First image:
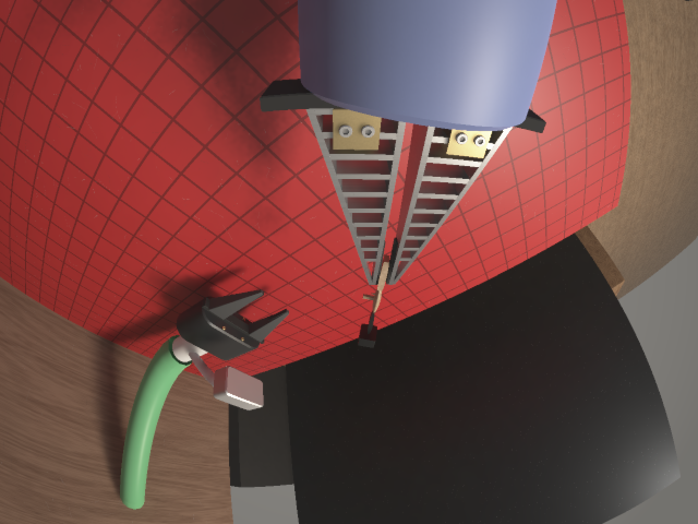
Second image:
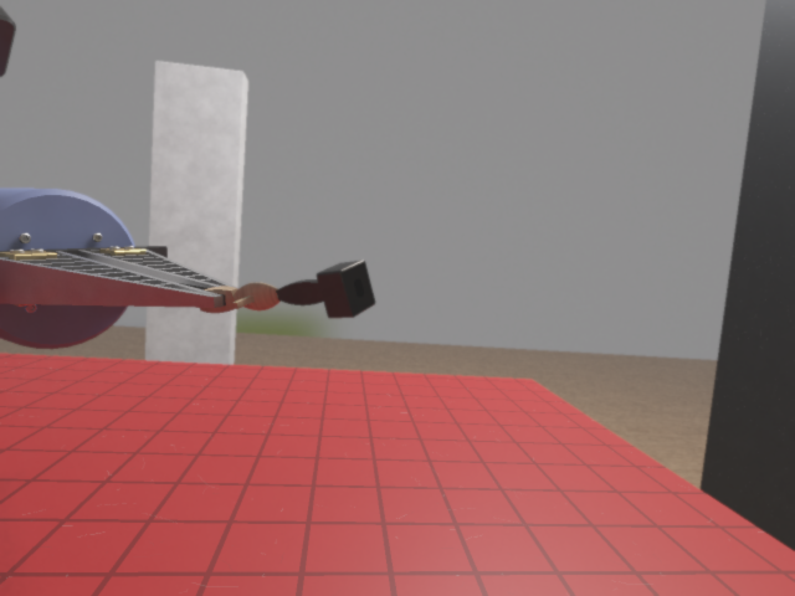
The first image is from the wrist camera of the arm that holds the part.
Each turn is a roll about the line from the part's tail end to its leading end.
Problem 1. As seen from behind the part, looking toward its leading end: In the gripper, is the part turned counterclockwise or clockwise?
Clockwise
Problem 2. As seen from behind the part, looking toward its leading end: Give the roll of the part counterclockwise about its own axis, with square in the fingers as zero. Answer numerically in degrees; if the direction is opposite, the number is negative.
-12
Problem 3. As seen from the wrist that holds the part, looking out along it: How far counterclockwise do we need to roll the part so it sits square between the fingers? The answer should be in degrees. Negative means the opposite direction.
12
